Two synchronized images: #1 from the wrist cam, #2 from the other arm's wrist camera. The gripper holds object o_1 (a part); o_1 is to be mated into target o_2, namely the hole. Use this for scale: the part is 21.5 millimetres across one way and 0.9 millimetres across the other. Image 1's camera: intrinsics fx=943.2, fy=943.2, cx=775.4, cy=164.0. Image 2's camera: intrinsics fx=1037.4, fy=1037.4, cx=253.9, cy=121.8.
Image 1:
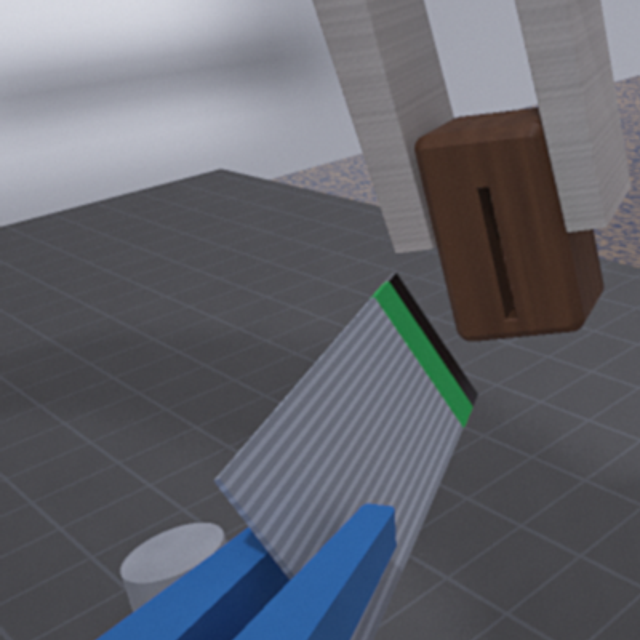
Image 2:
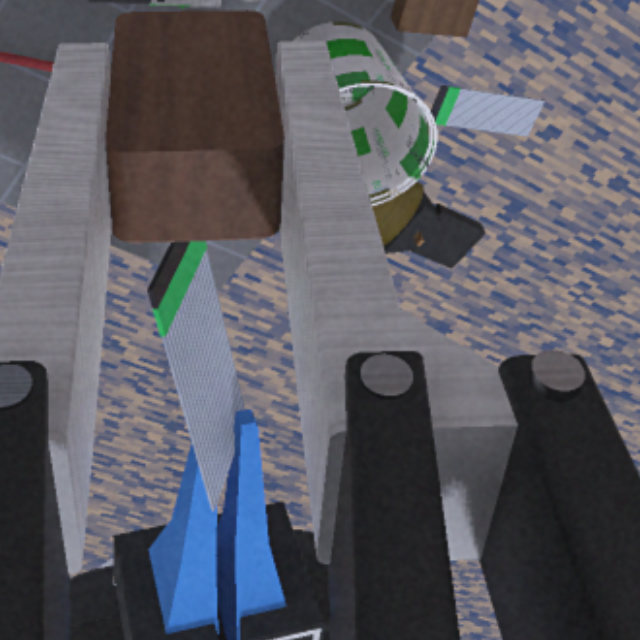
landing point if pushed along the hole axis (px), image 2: [169, 141]
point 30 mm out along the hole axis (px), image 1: [419, 335]
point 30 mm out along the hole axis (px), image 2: [192, 306]
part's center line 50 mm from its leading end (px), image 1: [307, 547]
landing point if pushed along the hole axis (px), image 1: [485, 282]
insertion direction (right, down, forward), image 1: [0.05, -0.26, 0.96]

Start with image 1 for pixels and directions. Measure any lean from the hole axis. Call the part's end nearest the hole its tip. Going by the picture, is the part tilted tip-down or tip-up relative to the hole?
tip-down
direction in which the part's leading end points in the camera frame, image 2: [-0.16, -0.83, -0.54]
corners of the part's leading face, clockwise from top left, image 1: [390, 274], [396, 271], [478, 394], [472, 397]
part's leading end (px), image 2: [172, 243]
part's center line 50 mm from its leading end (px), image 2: [226, 447]
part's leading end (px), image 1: [435, 335]
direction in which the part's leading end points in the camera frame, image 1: [-0.12, -0.21, 0.97]

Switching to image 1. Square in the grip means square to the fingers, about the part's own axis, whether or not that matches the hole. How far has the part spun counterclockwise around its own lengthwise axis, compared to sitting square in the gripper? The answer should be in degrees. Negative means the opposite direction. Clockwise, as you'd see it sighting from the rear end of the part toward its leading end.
31.8

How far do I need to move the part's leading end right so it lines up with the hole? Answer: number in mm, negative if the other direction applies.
2.3
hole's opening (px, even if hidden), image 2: [189, 157]

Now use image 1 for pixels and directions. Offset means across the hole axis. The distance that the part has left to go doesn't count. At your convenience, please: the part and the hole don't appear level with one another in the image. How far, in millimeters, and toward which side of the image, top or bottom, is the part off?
Toward the bottom, 4.7 mm

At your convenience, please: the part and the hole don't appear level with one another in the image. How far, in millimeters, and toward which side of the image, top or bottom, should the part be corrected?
Toward the top, 4.7 mm
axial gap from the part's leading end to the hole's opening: 20.2 mm

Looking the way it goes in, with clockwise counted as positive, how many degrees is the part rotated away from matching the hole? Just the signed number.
-19.9
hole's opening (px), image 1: [496, 255]
